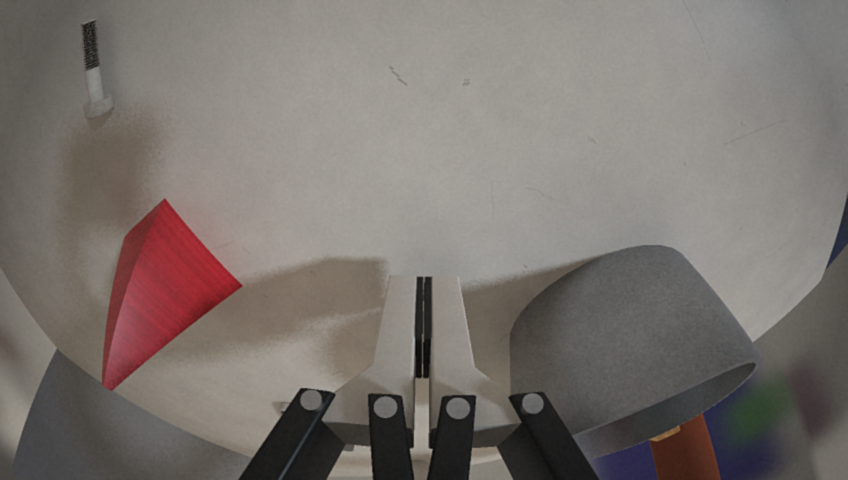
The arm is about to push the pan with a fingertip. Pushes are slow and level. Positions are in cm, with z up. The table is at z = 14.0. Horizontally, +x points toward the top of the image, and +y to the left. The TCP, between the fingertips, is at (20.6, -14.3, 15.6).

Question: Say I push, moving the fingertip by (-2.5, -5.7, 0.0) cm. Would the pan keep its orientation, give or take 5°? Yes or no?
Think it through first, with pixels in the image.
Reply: The push goes from (423, 302) to (570, 338).
In the image, it goes mostly right.
The center of mass is at (624, 366). Projected to the push's height, it's at (620, 352).
The push's line passes through the center of mass.
Pushing right, through the center of mass, slides it with almost no turn.
Answer: Yes

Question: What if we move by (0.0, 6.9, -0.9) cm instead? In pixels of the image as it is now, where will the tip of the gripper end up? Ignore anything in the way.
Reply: (235, 272)

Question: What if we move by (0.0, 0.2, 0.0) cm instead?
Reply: (415, 302)
